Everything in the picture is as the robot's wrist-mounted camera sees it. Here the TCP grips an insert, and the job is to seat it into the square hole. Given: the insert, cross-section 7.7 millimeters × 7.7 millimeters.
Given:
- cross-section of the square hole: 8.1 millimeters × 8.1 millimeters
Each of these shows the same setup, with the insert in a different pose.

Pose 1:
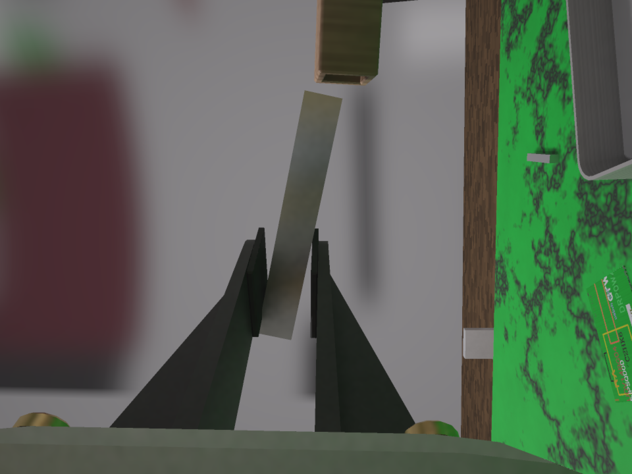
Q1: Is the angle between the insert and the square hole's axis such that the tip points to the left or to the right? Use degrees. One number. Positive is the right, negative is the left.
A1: 10
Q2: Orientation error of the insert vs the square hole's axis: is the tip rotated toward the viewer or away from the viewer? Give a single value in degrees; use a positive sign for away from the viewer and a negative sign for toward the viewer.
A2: 0
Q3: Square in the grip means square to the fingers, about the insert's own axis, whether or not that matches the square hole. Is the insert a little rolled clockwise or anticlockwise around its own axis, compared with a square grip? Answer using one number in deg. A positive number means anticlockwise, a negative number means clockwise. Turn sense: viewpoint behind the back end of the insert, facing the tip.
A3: 0
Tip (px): (323, 97)
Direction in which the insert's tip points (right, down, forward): [0.21, -0.96, -0.19]

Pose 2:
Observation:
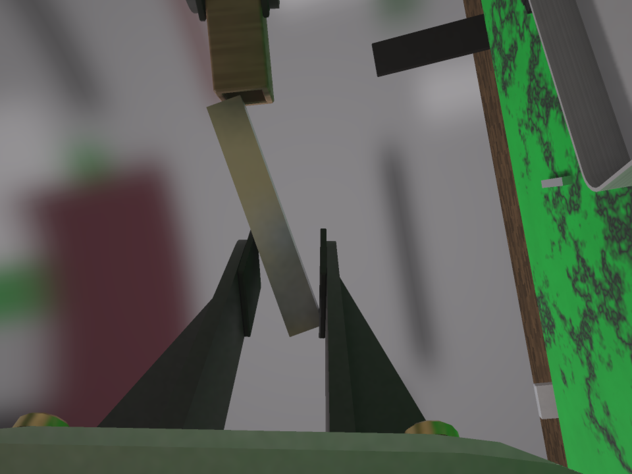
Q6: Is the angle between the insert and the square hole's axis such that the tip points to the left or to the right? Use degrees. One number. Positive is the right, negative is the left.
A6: -14
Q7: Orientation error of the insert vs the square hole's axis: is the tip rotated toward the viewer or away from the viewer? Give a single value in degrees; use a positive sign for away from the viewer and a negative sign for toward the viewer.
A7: 3
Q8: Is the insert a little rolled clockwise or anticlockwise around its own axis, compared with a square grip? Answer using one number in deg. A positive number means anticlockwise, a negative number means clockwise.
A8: -1
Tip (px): (226, 106)
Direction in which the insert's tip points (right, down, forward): [-0.34, -0.94, 0.00]
